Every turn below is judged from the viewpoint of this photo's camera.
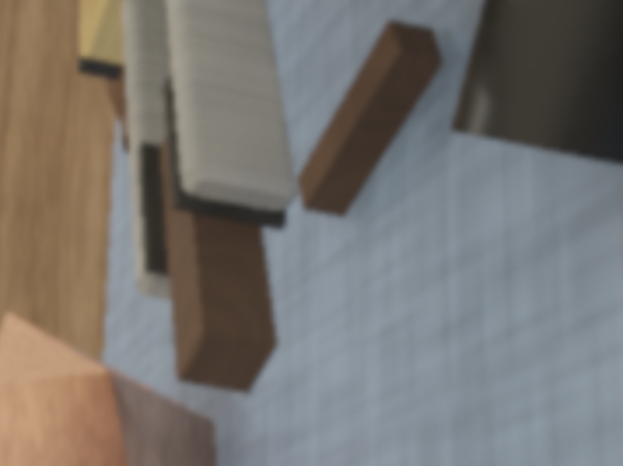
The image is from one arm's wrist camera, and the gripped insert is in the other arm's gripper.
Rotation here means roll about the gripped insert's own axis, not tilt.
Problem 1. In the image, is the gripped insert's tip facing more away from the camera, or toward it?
toward
